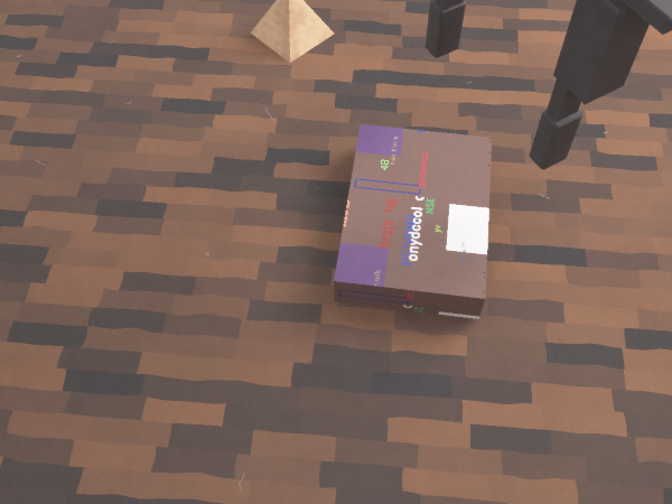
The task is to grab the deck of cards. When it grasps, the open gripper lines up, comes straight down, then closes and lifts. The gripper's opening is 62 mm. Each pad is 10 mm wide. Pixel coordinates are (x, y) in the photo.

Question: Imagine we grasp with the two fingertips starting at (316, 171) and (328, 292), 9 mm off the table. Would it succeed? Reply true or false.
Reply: false
